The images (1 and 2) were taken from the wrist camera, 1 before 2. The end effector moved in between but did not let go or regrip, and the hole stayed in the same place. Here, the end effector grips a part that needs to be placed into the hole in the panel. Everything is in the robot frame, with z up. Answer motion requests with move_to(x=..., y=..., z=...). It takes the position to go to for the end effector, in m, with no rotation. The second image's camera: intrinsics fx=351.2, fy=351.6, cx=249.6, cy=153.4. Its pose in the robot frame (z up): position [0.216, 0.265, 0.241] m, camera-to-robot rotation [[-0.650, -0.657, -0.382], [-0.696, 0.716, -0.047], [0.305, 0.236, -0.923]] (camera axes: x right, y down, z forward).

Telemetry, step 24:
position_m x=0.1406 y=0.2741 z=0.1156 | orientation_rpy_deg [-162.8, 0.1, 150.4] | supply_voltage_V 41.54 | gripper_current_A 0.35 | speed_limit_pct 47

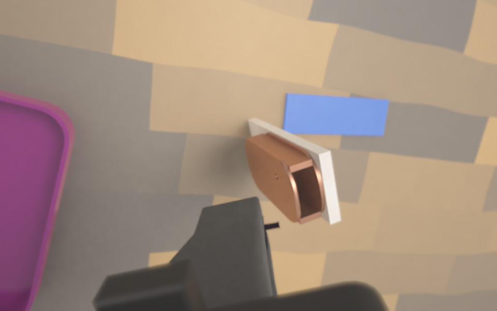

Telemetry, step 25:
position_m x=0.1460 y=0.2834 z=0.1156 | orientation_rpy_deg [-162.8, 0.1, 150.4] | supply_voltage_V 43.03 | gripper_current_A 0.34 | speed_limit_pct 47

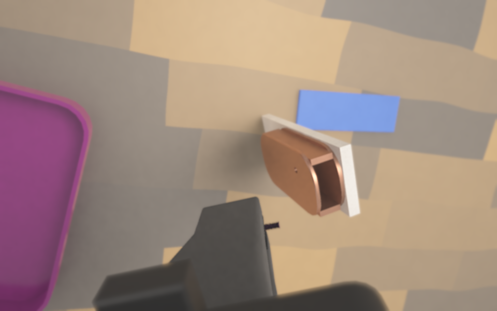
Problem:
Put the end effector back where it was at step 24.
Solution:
move_to(x=0.1406, y=0.2741, z=0.1156)
